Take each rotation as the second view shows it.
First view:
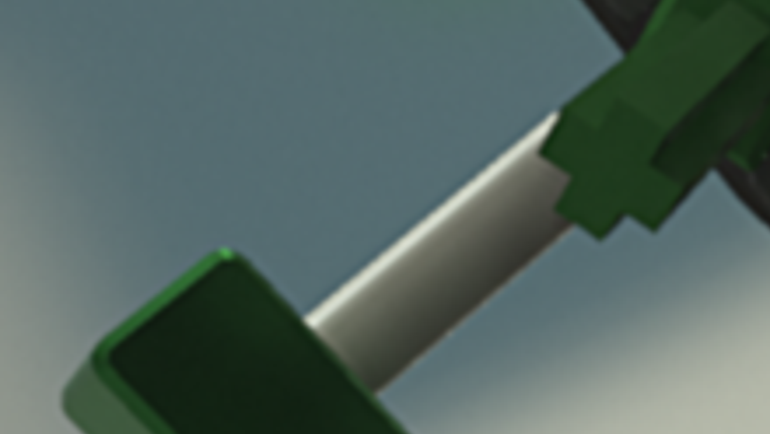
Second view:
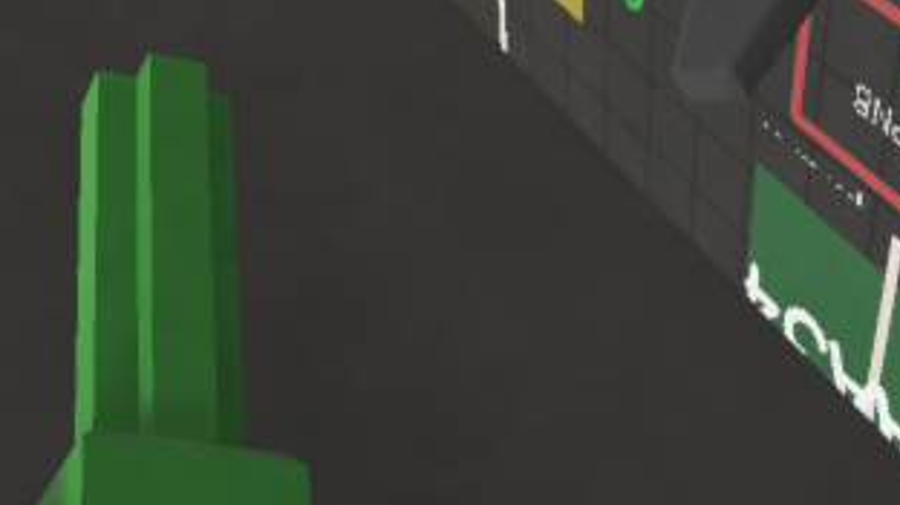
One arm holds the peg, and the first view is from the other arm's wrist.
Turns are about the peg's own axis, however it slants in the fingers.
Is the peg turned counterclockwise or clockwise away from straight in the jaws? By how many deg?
19° clockwise
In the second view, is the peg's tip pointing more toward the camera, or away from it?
away
